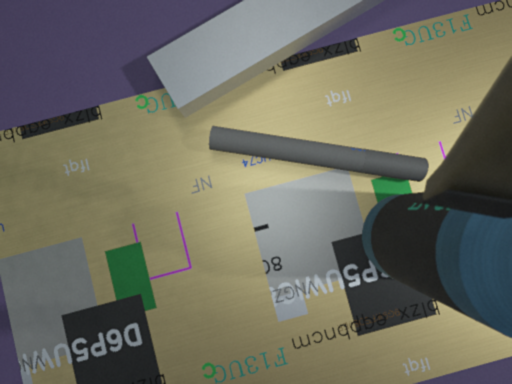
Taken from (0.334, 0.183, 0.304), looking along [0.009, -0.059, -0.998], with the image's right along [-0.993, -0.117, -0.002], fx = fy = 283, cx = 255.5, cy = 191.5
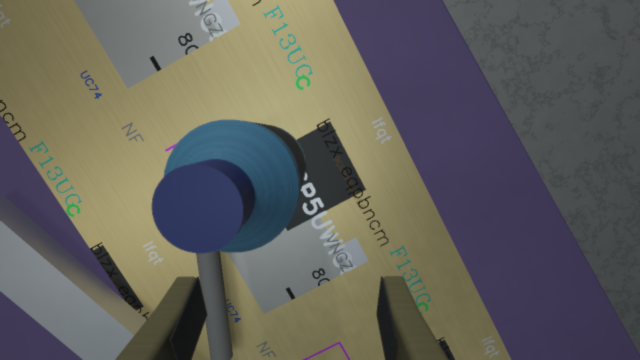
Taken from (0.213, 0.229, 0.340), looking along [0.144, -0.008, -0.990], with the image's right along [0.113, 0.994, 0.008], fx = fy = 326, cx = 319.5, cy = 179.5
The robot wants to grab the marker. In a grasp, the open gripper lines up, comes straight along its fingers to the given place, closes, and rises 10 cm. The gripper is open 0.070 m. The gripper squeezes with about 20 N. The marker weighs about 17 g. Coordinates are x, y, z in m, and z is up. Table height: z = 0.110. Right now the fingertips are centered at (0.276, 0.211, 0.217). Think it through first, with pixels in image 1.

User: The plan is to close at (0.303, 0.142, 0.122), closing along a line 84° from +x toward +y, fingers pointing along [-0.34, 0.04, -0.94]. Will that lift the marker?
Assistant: Open fingertips: (299, 203) and (322, 99)
Their height above the table: 0.012 m
Way in: clear.
The fingers overlap it by 0.009 m from their tips.
Width at the pads: 0.015 m
Once gripped, the pads press on it about 10° from head-on.
Weight: about 17 g
Center of mass: (316, 153)
The pads can hold that.
Answer: Yes.
